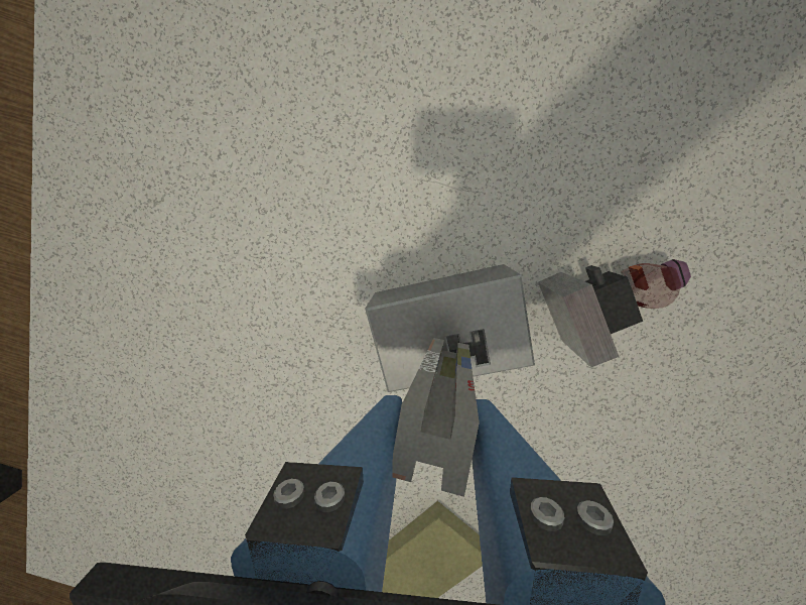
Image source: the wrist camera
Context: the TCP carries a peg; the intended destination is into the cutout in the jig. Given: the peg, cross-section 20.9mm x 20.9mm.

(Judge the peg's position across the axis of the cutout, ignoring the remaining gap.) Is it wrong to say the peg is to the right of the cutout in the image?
Yes
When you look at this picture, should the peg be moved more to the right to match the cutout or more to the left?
right
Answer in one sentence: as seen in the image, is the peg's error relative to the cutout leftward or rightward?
Its error is leftward.
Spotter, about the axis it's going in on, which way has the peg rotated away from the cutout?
Clockwise
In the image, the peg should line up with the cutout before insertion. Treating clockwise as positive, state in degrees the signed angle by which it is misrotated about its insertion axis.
+22°
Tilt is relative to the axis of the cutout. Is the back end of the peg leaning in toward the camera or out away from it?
toward
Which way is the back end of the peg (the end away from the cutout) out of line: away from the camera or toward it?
Toward it
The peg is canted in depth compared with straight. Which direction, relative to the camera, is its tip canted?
Away from the camera
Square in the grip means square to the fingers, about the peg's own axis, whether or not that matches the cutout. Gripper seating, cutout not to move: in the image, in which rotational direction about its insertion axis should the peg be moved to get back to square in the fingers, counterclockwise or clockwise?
Counterclockwise
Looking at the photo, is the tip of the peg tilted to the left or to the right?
To the right.
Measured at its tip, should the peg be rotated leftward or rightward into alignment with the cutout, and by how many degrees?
Leftward, 3°
